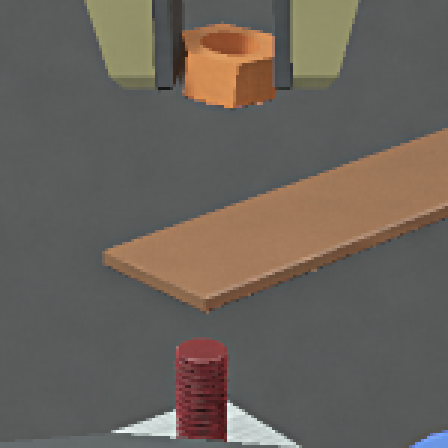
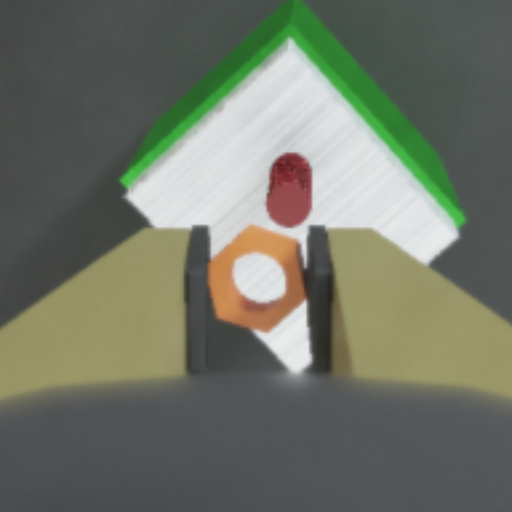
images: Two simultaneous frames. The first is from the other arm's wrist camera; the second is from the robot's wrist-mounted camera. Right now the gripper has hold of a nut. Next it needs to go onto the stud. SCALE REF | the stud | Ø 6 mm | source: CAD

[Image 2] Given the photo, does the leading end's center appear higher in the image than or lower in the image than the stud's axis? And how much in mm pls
0.5 mm lower
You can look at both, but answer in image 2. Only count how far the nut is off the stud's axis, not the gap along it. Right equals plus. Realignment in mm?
2.4 mm
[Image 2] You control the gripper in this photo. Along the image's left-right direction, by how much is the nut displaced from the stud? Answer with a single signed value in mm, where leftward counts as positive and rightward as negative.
+2.4 mm
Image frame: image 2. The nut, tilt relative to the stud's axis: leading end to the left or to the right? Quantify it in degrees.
5 deg right
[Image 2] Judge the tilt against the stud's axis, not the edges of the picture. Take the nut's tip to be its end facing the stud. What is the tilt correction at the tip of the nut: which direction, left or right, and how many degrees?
Left, 5°
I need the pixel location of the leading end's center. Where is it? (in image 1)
(225, 88)
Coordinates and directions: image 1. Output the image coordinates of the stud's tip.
(201, 349)
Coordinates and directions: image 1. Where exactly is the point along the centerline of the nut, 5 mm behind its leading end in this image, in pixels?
(230, 44)
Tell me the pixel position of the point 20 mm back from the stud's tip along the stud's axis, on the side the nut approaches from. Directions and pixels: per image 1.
(202, 183)
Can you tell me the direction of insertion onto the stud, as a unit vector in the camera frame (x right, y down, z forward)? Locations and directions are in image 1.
[0.01, 0.90, 0.44]
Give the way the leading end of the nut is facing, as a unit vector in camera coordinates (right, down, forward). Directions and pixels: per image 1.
[-0.07, 0.86, 0.50]
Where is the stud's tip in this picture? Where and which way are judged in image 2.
(288, 205)
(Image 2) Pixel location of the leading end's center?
(262, 273)
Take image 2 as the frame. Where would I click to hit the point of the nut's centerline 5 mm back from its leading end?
(256, 283)
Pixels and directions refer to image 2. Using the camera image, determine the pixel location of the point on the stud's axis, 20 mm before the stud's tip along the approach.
(285, 244)
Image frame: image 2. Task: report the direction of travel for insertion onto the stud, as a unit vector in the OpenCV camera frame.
[0.04, -0.28, 0.96]
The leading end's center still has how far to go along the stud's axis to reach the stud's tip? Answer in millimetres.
30.6 mm
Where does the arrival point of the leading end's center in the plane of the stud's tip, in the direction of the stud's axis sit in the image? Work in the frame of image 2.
(270, 209)
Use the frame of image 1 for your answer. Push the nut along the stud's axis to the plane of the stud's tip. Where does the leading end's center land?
(223, 348)
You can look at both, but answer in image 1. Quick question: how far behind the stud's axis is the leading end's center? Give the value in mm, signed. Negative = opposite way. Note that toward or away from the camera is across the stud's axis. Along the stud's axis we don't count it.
0.3
